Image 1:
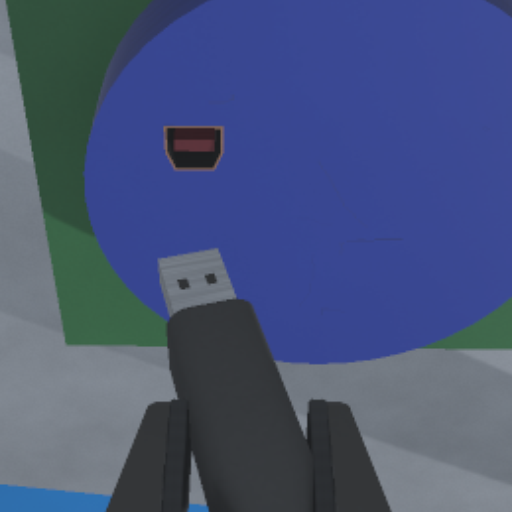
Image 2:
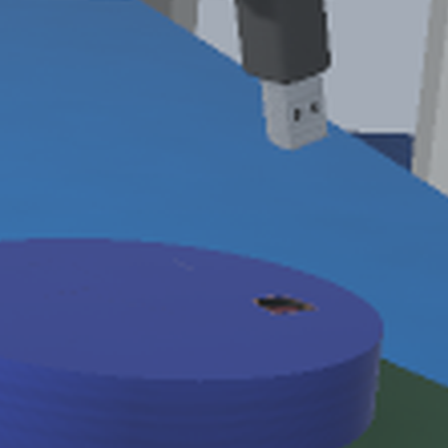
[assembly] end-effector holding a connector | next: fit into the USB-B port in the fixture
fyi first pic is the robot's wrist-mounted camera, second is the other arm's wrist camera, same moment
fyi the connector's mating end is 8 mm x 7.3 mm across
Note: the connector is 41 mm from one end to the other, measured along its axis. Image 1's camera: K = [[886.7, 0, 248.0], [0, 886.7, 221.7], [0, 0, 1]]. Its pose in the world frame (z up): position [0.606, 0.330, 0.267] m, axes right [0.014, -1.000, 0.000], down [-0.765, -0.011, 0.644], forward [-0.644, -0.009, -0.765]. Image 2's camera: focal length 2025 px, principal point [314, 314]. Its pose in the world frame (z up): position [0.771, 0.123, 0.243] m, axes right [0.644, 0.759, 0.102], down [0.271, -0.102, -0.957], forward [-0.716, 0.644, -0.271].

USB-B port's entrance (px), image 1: [194, 148]
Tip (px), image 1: [188, 272]
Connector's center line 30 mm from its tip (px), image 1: [249, 455]
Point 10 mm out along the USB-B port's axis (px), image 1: [190, 187]
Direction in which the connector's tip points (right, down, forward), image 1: [-0.27, -0.62, 0.74]
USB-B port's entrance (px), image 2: [282, 304]
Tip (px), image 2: [295, 139]
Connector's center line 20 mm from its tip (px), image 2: [282, 22]
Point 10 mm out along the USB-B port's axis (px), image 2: [288, 247]
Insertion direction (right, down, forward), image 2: [-0.10, 0.96, 0.27]
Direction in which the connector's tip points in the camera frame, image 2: [0.10, 0.89, 0.44]
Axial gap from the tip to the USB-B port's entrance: 28.2 mm
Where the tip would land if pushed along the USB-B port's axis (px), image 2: [278, 304]
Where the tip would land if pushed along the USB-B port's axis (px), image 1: [197, 149]
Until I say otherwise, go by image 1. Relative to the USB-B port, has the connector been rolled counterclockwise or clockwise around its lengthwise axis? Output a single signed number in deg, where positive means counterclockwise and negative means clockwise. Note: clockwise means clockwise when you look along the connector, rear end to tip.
1
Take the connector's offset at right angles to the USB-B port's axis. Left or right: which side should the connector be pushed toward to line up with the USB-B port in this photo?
left
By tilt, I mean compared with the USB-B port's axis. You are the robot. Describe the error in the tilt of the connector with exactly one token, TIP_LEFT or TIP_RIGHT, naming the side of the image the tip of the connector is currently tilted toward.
TIP_LEFT
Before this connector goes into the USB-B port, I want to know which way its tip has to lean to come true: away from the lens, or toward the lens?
Toward the lens
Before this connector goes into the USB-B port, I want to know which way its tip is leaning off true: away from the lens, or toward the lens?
Away from the lens
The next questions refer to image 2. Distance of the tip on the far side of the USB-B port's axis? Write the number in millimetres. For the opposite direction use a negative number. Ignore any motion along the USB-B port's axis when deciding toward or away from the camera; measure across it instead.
-0.2
